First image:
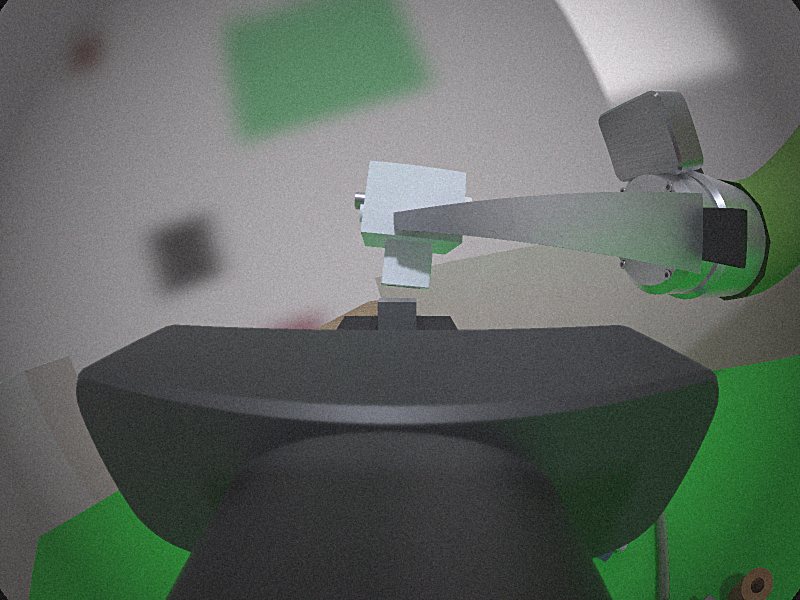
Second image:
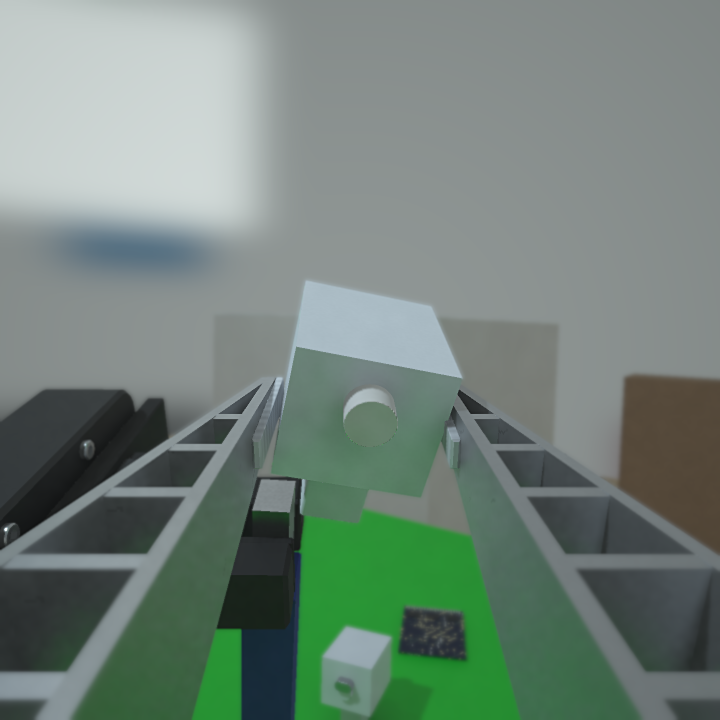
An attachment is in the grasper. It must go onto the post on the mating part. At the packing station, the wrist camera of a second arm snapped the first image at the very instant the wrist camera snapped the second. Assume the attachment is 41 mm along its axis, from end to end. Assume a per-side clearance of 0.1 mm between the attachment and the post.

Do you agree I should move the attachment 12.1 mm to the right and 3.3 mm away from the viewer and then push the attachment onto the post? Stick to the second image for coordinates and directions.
No. That move goes the wrong way. Swing the attachment's rear end 9° to the left and 6° away from the viewer, pivoting on its leading end. Twist it 3° clockwise, as seen from its rear end. Move the attachment 12.1 mm to the left and 3.3 mm away from the viewer. Then guide it straight on.
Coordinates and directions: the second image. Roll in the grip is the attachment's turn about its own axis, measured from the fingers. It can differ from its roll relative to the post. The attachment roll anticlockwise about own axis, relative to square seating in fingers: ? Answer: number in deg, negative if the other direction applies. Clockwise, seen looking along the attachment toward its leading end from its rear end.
2
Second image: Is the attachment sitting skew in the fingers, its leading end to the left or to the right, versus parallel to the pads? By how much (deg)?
Left, 13°
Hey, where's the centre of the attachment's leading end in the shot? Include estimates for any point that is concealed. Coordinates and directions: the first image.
(404, 286)
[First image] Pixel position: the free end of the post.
(397, 299)
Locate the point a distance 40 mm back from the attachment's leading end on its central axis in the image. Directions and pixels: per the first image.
(414, 183)
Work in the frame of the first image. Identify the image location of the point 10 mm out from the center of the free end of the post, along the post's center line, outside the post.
(397, 269)
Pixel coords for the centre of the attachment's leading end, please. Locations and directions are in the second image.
(329, 493)
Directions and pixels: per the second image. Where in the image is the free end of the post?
(274, 495)
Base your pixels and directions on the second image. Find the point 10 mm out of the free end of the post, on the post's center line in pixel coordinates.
(275, 455)
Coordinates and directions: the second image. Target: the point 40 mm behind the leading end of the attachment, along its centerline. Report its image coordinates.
(373, 328)
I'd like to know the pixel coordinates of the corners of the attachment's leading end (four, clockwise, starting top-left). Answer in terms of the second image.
(303, 465), (356, 474), (359, 525), (299, 515)
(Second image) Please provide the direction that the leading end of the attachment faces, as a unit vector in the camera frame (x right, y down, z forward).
[-0.22, 0.88, 0.42]
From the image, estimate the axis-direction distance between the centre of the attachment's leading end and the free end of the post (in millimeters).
2.8 mm
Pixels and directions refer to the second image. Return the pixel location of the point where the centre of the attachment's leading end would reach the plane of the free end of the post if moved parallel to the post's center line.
(329, 504)
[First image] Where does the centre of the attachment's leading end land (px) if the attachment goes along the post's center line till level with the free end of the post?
(404, 294)
